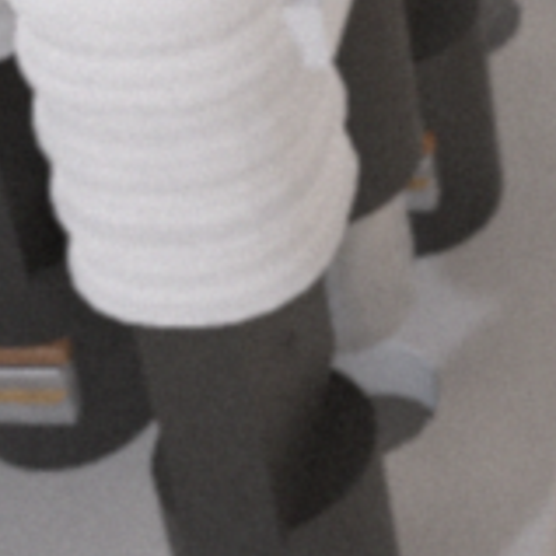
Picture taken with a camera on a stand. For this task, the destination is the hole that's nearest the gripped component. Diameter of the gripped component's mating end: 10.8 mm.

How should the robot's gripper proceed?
It's lined up and straight, so slide it straight in.
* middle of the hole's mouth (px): (365, 398)
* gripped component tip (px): (347, 302)
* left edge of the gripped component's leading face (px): (279, 318)
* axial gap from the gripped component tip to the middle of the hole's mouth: 11 mm
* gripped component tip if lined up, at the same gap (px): (348, 303)
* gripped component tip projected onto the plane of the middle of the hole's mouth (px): (364, 398)
